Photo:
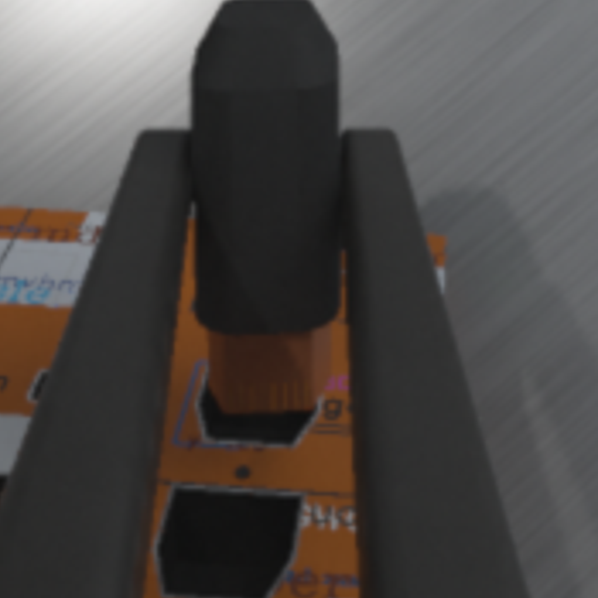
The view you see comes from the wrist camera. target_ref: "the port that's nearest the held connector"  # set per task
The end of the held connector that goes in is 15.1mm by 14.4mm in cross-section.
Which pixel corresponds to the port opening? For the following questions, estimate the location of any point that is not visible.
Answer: (259, 400)

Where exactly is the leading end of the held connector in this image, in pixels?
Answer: (270, 377)

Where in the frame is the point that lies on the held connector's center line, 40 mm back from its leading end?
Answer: (266, 73)

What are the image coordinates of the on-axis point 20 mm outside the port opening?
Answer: (260, 272)

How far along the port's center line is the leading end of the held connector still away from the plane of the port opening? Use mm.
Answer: 10.1 mm

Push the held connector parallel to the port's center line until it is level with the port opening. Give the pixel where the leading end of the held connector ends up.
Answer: (269, 442)

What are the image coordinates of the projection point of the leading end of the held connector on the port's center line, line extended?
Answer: (259, 337)

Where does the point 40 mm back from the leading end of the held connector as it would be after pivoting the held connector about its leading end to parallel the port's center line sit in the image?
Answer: (274, 92)

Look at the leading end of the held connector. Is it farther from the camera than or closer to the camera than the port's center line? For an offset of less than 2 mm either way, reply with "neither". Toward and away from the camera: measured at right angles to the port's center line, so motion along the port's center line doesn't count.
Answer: Closer

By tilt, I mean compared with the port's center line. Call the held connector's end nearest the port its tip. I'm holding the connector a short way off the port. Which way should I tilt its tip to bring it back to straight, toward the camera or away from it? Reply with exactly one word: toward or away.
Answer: away

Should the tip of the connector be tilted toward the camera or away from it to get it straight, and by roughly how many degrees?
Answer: Away from the camera, 8°

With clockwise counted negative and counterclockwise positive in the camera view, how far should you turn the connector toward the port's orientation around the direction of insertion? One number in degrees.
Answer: -8°

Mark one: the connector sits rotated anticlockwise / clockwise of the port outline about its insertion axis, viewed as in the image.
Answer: anticlockwise
